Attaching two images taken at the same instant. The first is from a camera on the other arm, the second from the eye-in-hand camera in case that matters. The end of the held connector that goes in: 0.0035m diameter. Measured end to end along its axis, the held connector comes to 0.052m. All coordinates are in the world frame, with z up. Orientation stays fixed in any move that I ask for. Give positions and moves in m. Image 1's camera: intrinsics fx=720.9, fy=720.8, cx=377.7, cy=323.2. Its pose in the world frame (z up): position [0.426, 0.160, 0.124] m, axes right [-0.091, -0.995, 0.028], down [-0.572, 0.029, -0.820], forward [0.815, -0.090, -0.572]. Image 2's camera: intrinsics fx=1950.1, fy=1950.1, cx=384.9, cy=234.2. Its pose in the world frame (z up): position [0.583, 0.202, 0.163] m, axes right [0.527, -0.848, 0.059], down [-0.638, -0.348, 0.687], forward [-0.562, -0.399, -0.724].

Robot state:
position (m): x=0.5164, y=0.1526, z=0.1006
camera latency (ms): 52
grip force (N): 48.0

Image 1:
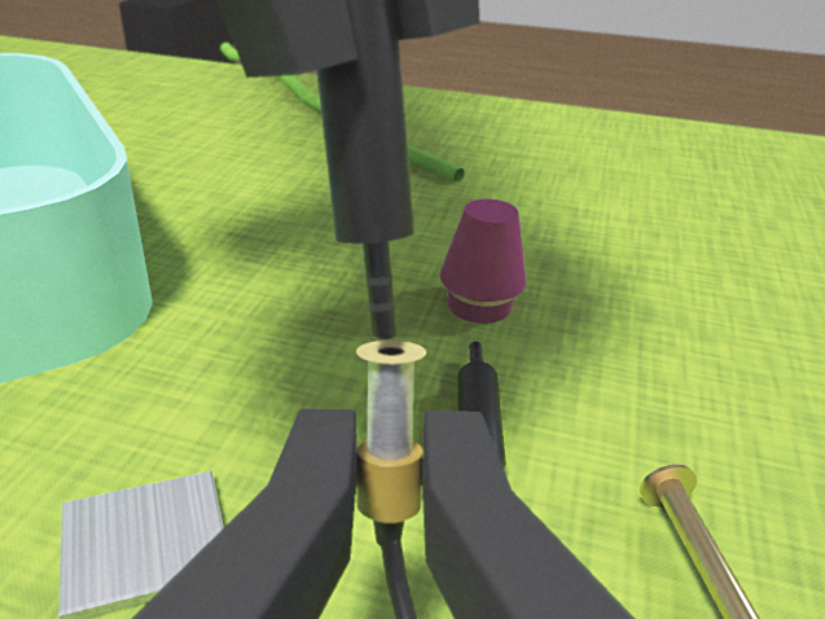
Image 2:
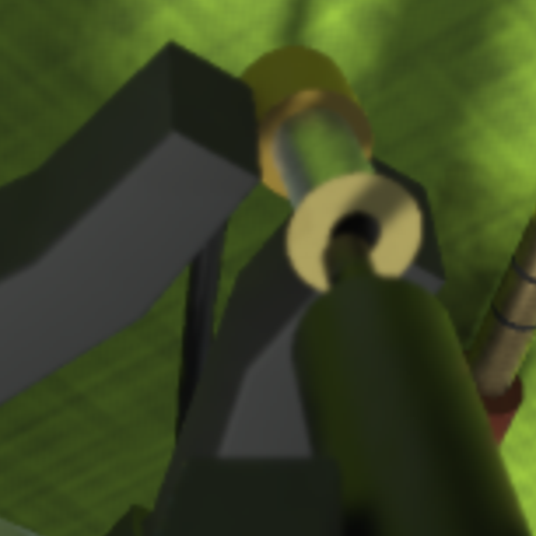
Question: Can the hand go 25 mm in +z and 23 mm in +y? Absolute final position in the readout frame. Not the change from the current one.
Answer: x=0.5164, y=0.1756, z=0.1256
